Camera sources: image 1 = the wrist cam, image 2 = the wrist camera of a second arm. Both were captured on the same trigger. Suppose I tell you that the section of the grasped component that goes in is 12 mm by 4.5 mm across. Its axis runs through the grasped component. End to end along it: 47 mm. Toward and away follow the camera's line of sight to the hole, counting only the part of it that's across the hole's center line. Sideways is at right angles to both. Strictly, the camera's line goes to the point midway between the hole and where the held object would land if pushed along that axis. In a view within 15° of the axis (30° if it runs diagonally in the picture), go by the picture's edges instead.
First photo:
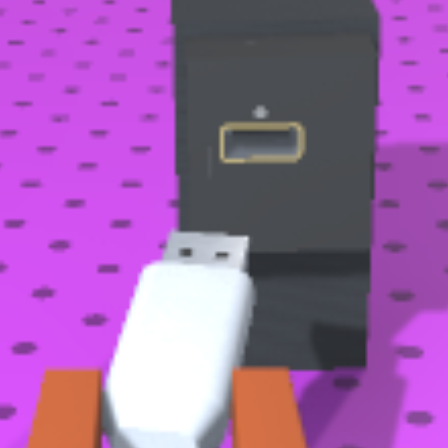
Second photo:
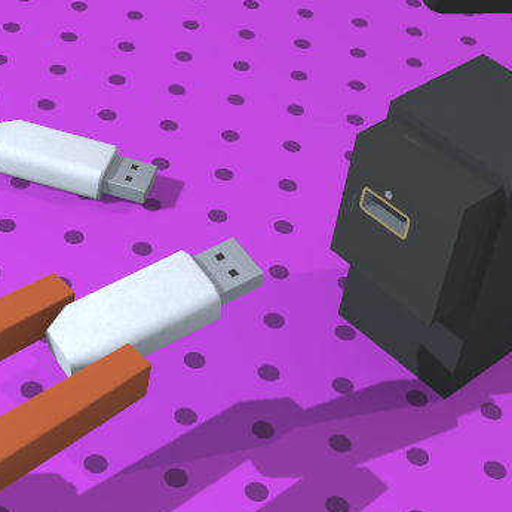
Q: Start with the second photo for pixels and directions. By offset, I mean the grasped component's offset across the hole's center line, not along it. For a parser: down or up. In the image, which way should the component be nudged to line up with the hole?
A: down

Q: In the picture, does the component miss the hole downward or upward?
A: It misses upward in the picture.

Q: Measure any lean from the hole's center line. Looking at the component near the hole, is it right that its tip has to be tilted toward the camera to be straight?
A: No

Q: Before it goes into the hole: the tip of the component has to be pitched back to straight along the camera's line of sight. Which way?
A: Away from the lens

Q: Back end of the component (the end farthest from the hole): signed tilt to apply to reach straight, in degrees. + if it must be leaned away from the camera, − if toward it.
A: -14°

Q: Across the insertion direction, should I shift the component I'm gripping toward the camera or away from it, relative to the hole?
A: I should shift it toward the camera.

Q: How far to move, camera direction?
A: 8.6 mm toward the camera.
